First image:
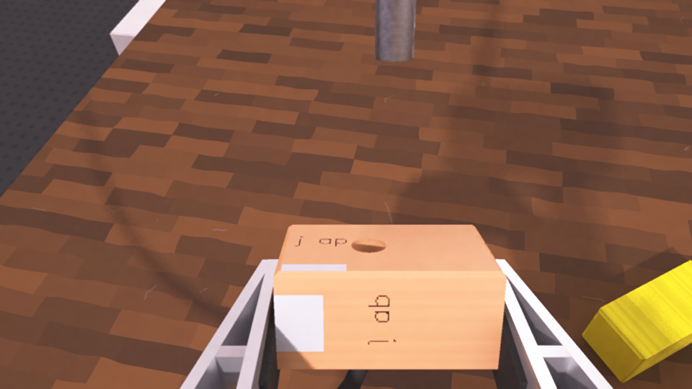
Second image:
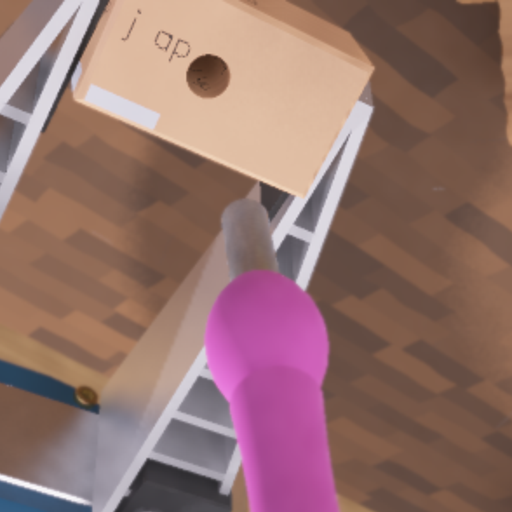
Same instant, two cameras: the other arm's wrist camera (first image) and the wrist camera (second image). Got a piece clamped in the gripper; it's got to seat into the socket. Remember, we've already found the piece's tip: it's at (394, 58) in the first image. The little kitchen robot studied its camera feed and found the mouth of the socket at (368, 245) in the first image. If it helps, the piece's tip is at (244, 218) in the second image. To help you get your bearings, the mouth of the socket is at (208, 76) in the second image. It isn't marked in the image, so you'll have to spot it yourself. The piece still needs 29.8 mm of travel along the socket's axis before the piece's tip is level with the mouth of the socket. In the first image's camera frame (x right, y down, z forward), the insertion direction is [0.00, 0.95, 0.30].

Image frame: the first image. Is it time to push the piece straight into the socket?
Not yet. Swing the piece's back end 7 degrees to the far side, pivoting on its leading end. Shift the piece 3.2 mm left and 5.3 mm to the far side. Then guide it straight in.
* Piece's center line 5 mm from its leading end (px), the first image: (395, 19)
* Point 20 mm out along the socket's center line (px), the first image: (370, 123)
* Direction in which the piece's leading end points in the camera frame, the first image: [0.01, 0.91, 0.42]
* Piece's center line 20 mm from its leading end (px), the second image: (262, 321)
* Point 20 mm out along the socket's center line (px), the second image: (230, 133)
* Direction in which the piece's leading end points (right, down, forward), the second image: [-0.12, -0.66, 0.74]
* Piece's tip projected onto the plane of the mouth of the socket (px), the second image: (210, 123)
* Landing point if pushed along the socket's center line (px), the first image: (389, 259)
